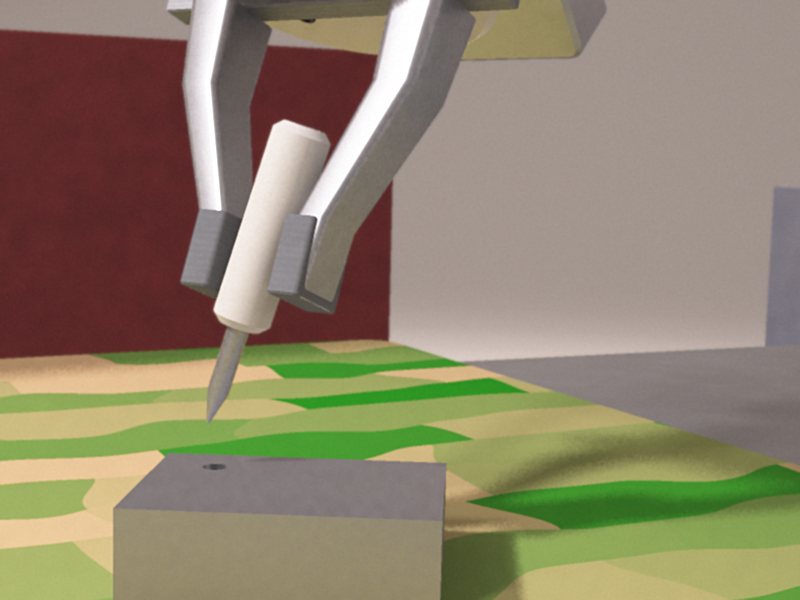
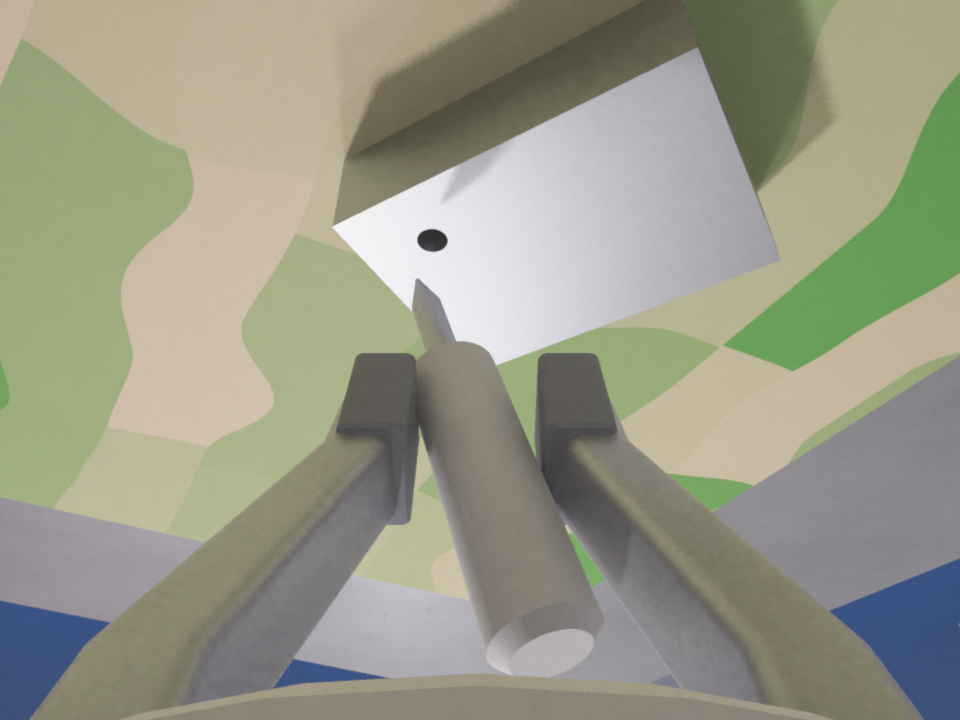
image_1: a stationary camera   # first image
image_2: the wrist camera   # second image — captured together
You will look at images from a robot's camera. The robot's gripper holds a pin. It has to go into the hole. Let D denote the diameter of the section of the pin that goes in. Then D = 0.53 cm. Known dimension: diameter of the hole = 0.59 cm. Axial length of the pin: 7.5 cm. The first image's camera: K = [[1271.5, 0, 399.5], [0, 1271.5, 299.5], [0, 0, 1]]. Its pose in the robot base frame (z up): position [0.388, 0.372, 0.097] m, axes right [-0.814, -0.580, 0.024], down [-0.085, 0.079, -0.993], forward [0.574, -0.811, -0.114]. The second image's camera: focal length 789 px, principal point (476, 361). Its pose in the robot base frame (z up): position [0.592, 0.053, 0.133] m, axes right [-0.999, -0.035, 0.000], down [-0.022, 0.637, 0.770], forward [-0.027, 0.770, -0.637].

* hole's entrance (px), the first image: (215, 466)
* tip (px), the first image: (207, 422)
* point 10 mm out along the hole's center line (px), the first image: (215, 426)
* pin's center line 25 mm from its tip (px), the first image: (239, 325)
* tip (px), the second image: (417, 279)
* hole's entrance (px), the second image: (432, 240)
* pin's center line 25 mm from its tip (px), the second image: (449, 368)
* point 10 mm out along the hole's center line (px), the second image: (430, 277)
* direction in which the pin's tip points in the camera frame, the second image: [-0.26, -0.64, 0.73]
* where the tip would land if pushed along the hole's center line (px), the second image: (420, 240)
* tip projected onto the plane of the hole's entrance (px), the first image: (207, 465)

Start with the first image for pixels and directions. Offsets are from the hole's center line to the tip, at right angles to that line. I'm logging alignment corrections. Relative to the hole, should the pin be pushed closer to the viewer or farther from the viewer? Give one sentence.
It should be pushed closer to the viewer.

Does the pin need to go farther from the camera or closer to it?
Closer to the camera, by 1.5 mm.

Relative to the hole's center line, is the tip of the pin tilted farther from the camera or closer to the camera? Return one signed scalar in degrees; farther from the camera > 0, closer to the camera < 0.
3.2

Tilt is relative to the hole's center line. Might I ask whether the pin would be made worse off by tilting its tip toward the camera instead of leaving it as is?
No
